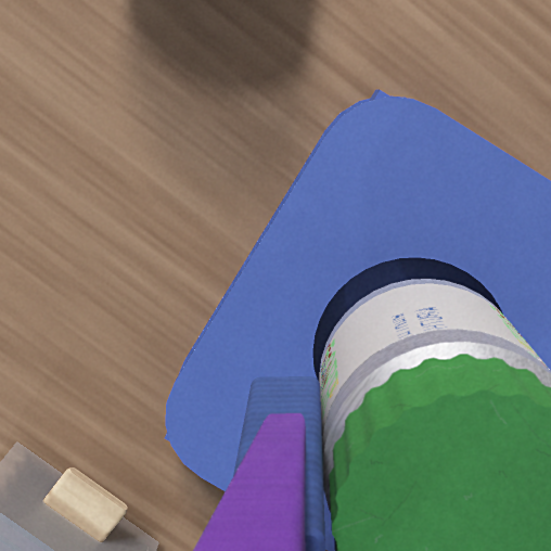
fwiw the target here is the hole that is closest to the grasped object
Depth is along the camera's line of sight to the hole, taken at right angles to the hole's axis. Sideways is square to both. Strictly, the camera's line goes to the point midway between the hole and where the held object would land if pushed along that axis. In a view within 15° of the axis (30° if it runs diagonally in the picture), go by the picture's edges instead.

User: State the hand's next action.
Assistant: It's lined up and straight, so slide it straight in.
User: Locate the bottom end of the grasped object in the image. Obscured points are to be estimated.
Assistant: (420, 374)
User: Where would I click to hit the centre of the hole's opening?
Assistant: (411, 354)
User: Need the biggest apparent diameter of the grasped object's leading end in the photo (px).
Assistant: 176
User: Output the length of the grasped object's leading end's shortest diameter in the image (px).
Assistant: 165
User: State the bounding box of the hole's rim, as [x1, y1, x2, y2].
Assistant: [313, 258, 510, 446]
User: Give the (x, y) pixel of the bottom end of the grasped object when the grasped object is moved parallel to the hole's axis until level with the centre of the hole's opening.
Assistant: (412, 352)
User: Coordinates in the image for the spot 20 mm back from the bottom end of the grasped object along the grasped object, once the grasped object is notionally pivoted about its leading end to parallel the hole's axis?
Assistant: (438, 423)
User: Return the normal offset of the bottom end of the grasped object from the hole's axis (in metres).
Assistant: 0.0003
